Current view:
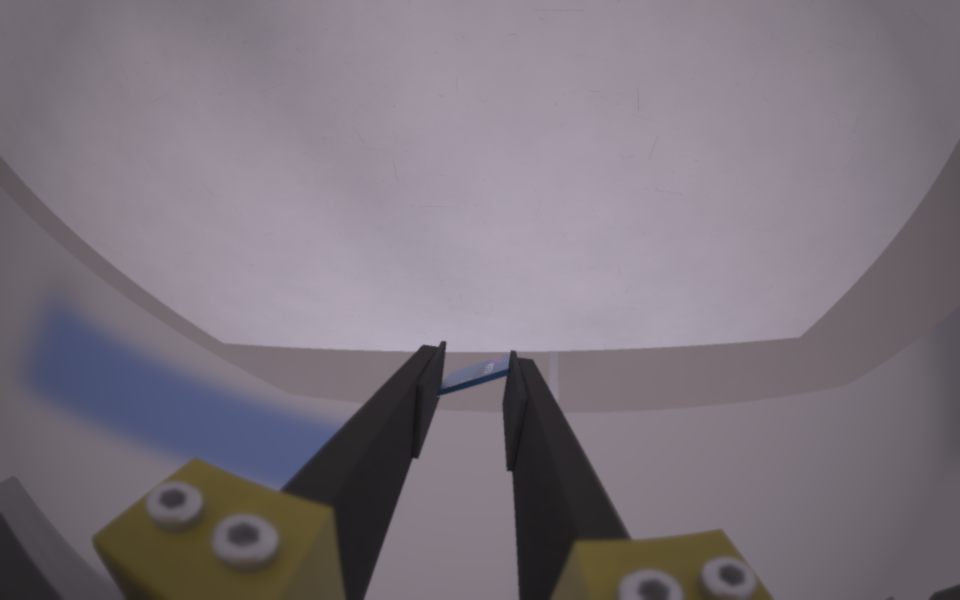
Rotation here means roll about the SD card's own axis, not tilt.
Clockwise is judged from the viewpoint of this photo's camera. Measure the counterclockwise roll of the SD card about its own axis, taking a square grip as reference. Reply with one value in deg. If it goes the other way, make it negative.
26
